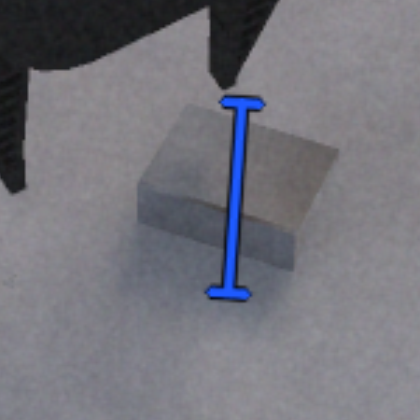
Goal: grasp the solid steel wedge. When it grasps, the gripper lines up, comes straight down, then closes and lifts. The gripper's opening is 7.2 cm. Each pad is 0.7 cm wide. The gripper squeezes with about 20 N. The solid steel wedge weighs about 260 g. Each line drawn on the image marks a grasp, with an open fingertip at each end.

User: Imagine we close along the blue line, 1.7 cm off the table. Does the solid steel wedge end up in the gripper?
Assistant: No.
